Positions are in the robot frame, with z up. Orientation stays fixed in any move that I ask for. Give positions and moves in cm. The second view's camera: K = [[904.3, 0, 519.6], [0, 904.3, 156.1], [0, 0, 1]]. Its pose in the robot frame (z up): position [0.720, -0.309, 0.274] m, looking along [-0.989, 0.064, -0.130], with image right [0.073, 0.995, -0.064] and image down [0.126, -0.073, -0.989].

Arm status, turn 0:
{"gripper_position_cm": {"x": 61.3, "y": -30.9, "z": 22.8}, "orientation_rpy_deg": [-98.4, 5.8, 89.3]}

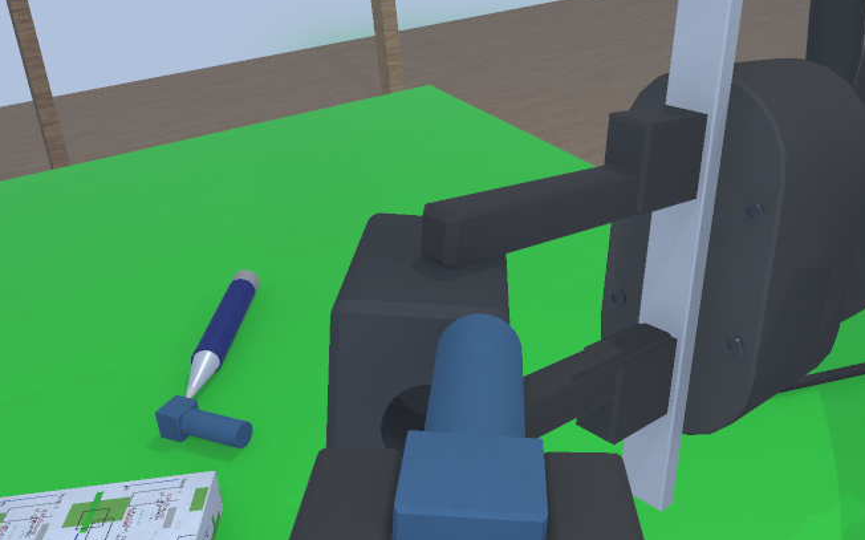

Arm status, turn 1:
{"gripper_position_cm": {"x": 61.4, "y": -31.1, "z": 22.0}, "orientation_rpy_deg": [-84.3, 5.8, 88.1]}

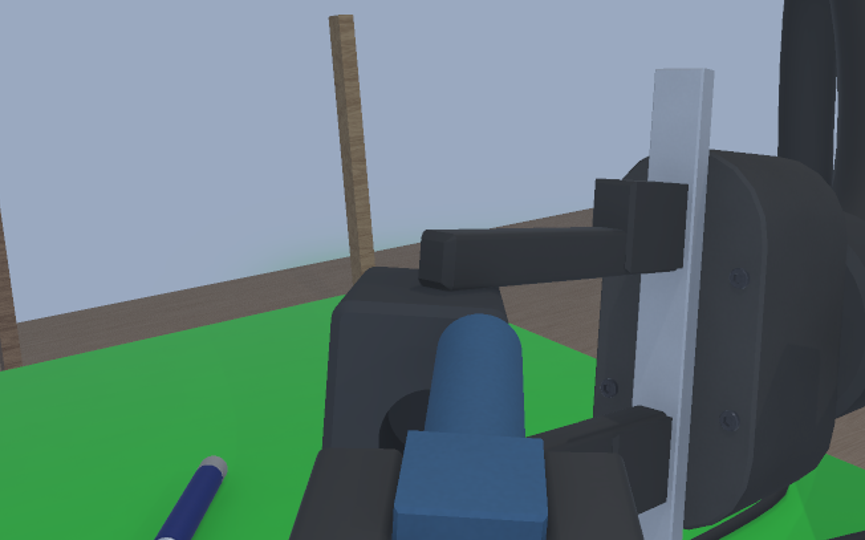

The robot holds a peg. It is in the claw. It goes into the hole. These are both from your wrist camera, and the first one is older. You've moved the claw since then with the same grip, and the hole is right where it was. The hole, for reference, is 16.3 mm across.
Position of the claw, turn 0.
{"x": 61.3, "y": -30.9, "z": 22.8}
